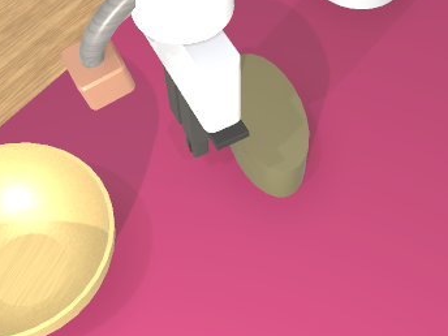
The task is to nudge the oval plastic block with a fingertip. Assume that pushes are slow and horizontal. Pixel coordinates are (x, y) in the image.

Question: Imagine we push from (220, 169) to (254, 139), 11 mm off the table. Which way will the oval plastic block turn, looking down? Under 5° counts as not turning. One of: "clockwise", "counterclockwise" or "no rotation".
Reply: no rotation
